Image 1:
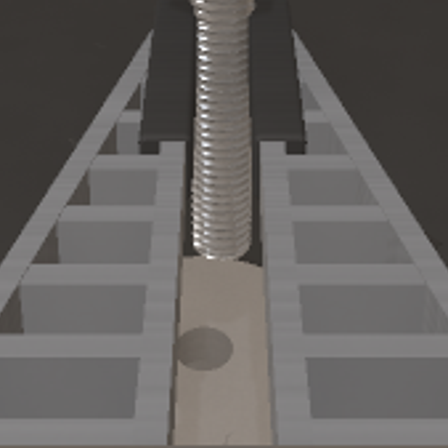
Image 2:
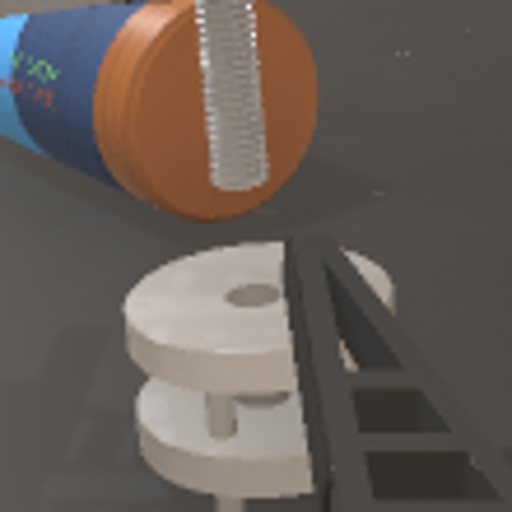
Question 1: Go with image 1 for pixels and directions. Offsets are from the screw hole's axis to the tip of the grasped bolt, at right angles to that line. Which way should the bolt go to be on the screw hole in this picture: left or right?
left

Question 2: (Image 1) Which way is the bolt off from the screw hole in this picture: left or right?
right
